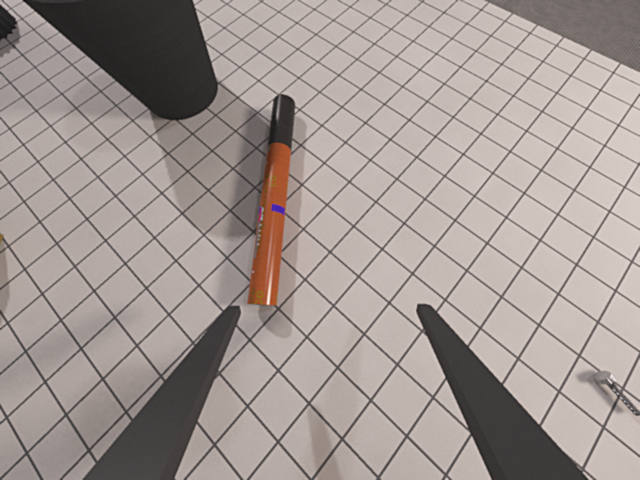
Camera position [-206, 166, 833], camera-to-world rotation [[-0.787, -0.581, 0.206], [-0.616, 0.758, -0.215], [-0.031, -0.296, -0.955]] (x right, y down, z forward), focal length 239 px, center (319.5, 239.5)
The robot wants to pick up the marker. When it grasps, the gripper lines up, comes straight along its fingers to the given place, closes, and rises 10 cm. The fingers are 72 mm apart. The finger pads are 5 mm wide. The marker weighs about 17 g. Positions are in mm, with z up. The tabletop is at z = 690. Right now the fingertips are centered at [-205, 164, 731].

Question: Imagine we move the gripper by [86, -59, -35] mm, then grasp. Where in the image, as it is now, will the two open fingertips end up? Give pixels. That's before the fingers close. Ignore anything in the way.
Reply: [227, 157] and [333, 154]

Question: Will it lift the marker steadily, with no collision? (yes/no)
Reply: yes
